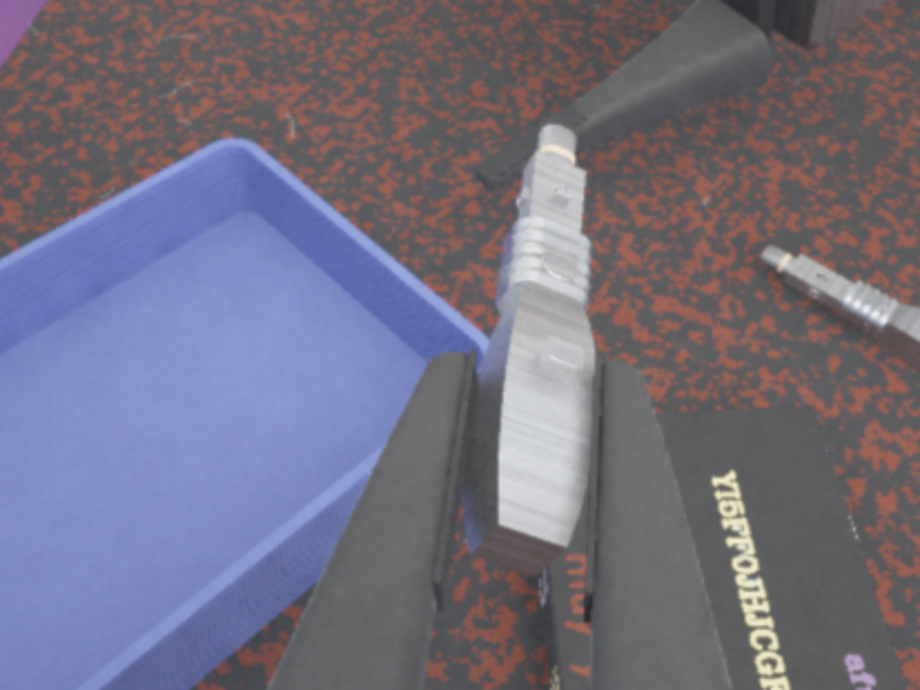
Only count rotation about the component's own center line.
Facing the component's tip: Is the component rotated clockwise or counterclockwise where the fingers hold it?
Counterclockwise
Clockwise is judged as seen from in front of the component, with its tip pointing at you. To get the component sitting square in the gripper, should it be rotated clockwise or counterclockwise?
Clockwise
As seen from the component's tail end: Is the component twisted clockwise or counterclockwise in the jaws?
Clockwise
